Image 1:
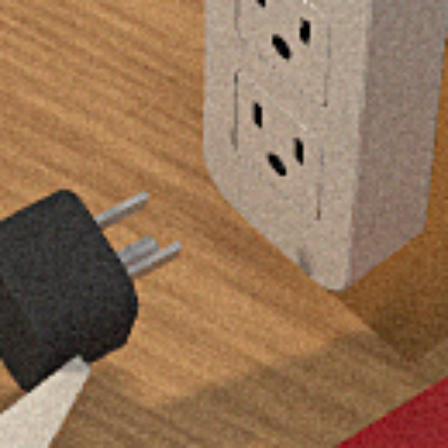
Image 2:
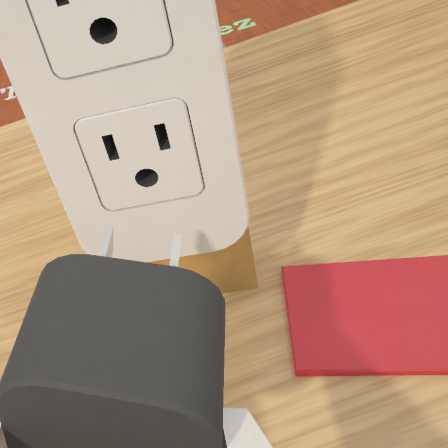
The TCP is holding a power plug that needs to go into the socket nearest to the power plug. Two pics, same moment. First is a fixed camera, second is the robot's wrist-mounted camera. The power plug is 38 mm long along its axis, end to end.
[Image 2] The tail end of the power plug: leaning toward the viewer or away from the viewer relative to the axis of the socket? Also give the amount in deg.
Away, 1°
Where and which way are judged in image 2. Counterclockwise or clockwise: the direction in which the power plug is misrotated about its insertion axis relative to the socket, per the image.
clockwise
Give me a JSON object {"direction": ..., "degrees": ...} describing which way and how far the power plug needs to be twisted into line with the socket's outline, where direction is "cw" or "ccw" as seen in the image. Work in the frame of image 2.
{"direction": "ccw", "degrees": 15}
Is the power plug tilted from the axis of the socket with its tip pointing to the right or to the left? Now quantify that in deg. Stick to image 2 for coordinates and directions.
Right, 8°
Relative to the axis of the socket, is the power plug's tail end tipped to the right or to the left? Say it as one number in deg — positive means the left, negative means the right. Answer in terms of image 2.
8
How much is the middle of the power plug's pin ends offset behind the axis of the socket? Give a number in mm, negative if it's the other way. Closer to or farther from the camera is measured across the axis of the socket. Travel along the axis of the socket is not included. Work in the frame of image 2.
0.0
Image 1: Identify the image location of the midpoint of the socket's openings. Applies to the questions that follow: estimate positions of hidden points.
(277, 147)
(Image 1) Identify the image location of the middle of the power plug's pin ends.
(158, 233)
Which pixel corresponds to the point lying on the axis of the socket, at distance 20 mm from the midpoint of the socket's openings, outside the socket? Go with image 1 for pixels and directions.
(206, 198)
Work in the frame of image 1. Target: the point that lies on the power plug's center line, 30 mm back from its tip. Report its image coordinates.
(34, 299)
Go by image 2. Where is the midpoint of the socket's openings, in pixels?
(141, 159)
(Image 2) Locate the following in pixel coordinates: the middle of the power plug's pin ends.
(142, 258)
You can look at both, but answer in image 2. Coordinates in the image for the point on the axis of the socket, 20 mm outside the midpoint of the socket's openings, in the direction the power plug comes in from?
(141, 213)
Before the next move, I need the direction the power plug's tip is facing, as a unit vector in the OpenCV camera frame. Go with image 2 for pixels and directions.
[0.19, -0.62, 0.76]
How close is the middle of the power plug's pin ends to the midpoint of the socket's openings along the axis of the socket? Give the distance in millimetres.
33.4 mm
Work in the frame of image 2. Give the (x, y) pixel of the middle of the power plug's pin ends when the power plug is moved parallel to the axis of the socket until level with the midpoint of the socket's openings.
(141, 159)
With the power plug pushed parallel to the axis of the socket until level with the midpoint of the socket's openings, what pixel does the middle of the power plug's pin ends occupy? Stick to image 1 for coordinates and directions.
(277, 147)
